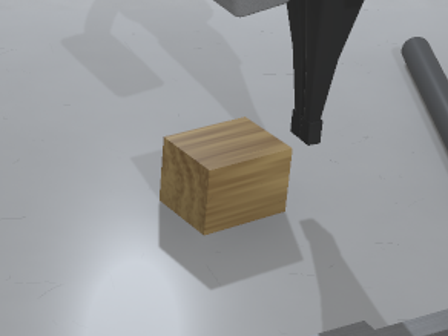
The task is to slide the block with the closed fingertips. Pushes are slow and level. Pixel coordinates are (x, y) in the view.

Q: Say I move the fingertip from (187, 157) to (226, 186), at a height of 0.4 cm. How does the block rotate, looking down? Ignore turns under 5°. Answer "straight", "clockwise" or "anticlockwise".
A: clockwise

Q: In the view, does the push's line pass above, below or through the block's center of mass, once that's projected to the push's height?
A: Above it

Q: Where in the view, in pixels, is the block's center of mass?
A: (225, 174)
